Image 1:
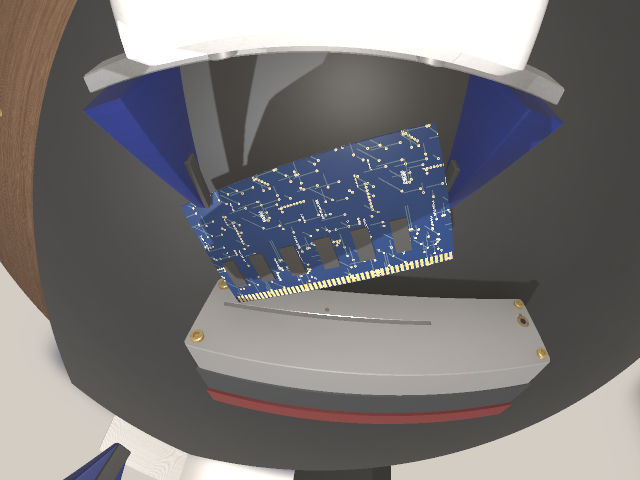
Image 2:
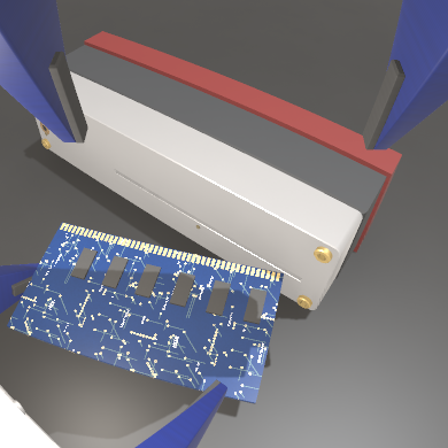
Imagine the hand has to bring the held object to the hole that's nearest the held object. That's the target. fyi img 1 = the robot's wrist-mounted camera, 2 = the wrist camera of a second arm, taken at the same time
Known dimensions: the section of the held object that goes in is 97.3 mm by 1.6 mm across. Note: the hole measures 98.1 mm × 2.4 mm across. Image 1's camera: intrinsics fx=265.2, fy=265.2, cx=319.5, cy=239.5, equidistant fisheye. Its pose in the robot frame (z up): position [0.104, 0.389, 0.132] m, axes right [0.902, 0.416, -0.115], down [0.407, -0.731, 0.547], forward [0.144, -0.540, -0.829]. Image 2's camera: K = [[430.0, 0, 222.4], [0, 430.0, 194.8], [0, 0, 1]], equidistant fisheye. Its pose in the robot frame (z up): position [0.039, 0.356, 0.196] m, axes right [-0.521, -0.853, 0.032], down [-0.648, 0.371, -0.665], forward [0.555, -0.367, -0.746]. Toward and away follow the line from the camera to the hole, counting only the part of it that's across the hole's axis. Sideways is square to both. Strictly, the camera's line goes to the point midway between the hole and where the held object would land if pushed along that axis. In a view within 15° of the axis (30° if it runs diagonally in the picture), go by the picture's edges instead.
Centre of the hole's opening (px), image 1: (326, 316)
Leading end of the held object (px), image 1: (337, 284)
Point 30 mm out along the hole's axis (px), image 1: (329, 265)
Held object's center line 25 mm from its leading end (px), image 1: (316, 233)
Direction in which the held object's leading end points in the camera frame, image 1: [0.33, 0.82, 0.46]
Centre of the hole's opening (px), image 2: (198, 220)
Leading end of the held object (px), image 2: (165, 248)
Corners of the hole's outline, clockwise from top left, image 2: (117, 170), (297, 275), (296, 279), (118, 174)
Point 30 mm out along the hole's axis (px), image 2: (151, 269)
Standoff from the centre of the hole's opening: 17.4 mm
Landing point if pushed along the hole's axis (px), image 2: (191, 221)
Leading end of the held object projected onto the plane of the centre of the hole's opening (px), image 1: (334, 312)
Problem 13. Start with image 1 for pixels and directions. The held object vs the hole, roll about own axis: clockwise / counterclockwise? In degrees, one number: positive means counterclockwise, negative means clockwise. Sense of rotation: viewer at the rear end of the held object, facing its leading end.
1
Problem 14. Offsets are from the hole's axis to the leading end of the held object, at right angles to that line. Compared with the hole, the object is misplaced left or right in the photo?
Right
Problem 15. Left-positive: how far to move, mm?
3.8 mm
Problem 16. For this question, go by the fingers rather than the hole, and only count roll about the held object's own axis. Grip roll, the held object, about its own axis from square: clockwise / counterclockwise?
Clockwise
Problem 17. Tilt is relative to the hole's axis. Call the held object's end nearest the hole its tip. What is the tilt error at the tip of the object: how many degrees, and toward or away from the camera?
2° toward the camera
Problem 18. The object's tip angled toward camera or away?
toward
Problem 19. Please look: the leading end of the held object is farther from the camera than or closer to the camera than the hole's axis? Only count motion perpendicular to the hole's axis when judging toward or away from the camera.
Farther
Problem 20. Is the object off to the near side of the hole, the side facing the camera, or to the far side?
far
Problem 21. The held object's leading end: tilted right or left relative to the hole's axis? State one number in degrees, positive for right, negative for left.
21
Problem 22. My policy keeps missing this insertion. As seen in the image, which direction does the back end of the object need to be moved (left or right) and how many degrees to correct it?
Right, 21 degrees
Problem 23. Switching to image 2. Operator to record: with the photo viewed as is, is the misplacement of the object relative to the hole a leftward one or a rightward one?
Leftward
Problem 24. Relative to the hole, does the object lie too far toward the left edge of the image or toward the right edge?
It lies too far toward the left edge.
